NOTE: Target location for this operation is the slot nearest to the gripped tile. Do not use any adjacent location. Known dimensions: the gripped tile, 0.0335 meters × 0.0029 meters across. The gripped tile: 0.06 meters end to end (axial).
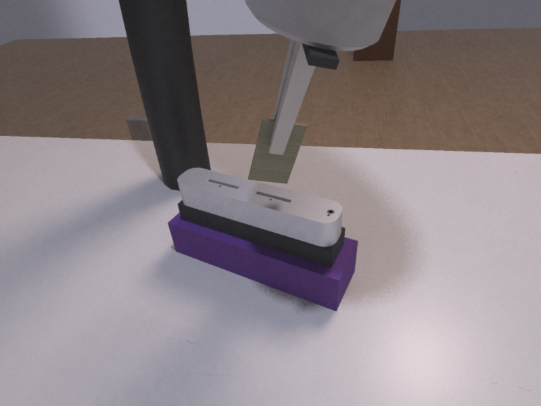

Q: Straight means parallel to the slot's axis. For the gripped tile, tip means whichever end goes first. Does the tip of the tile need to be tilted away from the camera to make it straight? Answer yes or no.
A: no

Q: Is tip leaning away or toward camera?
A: away

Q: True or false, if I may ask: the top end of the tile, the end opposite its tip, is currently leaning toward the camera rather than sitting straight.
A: True

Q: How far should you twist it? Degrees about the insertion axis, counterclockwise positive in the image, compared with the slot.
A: -33

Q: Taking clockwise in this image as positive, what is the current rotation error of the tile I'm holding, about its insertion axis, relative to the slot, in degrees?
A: -33°

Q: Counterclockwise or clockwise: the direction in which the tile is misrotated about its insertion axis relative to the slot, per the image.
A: counterclockwise

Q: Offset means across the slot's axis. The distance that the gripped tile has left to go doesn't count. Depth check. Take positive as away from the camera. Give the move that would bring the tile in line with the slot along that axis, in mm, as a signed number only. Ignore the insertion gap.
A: +4.3

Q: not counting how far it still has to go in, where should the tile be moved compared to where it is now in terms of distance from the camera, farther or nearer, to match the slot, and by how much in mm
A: farther, 4.3 mm

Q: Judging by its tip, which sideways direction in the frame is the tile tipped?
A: Left

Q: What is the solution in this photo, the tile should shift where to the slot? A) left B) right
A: B
